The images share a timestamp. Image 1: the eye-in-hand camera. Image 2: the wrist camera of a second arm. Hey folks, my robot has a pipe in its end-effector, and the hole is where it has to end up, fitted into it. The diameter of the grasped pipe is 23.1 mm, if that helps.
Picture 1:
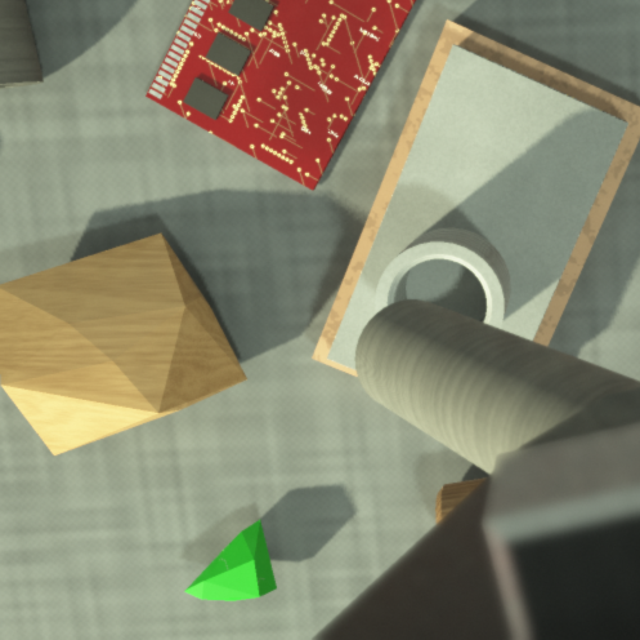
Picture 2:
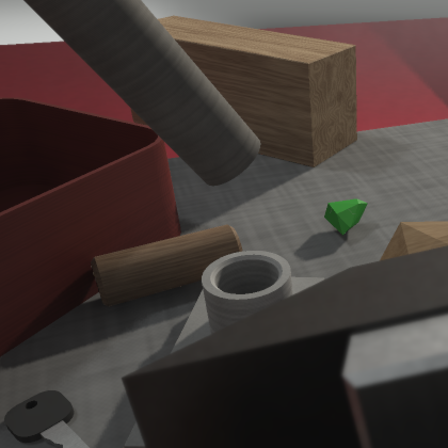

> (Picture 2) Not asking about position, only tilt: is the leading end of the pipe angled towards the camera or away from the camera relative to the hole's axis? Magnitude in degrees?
Away, 6°
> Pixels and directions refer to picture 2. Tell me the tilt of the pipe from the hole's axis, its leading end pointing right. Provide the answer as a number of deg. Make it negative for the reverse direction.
32
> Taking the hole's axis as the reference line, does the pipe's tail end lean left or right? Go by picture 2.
Left
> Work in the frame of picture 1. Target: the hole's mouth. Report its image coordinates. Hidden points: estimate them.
(439, 305)
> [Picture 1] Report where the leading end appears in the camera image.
(409, 354)
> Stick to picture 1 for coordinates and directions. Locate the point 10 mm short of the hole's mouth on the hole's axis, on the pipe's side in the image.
(434, 314)
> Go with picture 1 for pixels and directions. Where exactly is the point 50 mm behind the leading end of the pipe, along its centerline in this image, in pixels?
(526, 413)
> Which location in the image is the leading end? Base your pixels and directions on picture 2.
(232, 160)
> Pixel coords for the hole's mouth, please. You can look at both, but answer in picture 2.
(246, 273)
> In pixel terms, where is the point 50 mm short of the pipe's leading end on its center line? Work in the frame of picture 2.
(118, 37)
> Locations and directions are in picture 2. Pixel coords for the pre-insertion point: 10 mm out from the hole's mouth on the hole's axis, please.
(243, 251)
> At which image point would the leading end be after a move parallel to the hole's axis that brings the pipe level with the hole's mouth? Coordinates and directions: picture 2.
(246, 273)
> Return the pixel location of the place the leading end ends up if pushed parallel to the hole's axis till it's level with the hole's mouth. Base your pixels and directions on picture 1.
(439, 305)
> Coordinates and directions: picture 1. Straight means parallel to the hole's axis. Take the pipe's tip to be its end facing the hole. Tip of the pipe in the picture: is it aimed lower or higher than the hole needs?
lower
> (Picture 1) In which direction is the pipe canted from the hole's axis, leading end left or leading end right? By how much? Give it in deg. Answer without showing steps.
Left, 32°
